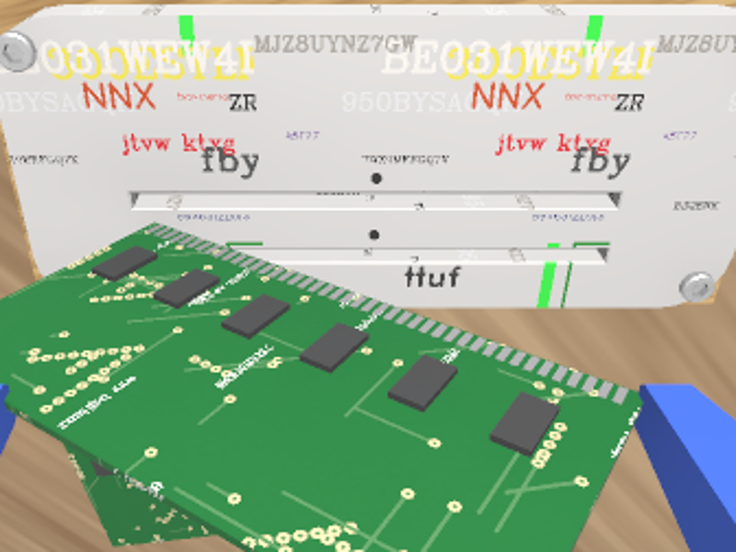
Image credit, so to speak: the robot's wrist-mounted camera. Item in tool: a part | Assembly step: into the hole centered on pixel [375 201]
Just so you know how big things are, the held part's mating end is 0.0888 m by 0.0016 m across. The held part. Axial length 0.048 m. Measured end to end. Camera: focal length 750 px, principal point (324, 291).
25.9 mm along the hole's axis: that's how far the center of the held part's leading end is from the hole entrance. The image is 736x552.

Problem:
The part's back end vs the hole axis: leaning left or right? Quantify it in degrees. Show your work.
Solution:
Leading end at (357, 296)
30 mm back along its center line: (234, 396)
If it were straight, that would be at (366, 426)
The difference has a component of 130.4 px left
At about 7.79 px/mm, that's 130.4 / 7.79 = 16.7 mm
Its back end leans asin(16.7 / 30) = 34° that way, so its leading end points right
Answer: 34° left
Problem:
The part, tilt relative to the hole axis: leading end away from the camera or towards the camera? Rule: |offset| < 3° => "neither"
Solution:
Away
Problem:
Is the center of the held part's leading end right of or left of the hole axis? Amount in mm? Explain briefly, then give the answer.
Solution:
Leading end at (357, 296), hole at (375, 201)
Gap along the axis ≈ 25.9 mm
Pushed straight in, it lands at (352, 222)
Its miss has a component of 25.3 px left
Scale that way ≈ 5.38 px/mm
Offset = 25.3 / 5.38 = 4.7 mm
Answer: 4.7 mm left
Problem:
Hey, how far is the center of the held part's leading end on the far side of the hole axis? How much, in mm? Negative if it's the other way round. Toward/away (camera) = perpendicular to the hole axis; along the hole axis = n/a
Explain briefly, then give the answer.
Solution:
Leading end at (357, 296), hole at (375, 201)
Gap along the axis ≈ 25.9 mm
Pushed straight in, it lands at (352, 222)
Its miss has a component of 18.2 px away from the camera
Scale that way ≈ 4.83 px/mm
Offset = 18.2 / 4.83 = 3.8 mm
Answer: +3.8
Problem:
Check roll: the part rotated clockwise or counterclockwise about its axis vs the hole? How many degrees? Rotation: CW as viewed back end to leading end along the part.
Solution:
0°
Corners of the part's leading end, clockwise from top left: (164, 224), (630, 388), (627, 397), (164, 232)
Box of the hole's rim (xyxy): [134, 193, 616, 208]
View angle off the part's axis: 43°
